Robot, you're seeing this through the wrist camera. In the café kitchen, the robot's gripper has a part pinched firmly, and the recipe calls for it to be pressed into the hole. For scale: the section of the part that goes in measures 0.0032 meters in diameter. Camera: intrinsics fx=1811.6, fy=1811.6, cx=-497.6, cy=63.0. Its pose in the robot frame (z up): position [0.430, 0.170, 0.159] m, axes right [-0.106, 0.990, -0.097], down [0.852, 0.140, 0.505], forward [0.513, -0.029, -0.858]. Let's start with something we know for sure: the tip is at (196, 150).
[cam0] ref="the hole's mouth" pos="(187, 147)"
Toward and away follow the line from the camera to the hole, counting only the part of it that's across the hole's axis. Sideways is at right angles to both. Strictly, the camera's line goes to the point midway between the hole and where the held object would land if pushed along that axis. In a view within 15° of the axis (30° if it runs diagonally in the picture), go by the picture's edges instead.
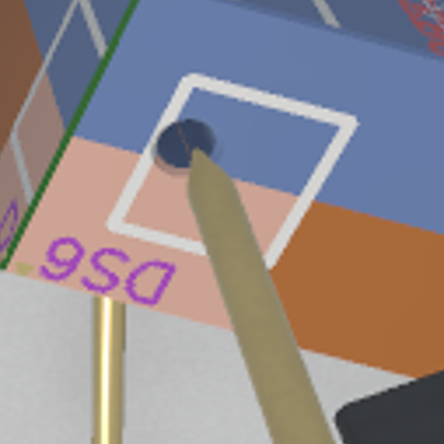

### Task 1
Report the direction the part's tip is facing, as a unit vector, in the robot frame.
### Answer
[-0.01, 0.02, -1.00]
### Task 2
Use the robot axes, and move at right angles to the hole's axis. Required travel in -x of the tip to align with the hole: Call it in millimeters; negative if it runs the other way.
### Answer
-2.9
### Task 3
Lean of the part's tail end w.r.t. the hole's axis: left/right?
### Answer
left
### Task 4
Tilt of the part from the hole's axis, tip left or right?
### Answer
right
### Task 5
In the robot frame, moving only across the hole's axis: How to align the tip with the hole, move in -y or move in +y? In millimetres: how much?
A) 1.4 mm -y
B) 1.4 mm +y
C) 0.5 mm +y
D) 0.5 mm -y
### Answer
B
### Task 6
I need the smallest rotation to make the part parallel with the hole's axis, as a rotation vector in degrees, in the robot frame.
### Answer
[-1, -1, 0]
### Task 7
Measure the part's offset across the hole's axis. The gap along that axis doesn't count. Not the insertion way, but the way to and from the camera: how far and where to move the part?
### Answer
3.2 mm farther from the camera
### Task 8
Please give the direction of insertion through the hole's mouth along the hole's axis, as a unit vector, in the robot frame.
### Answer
[0.00, 0.00, -1.00]
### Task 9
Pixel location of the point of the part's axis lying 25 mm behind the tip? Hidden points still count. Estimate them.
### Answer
(281, 382)
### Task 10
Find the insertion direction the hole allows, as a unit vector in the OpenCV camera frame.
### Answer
[0.10, -0.51, 0.86]
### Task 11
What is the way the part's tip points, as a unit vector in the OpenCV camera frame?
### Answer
[0.12, -0.51, 0.85]
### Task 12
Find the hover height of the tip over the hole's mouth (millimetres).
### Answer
5.2 mm
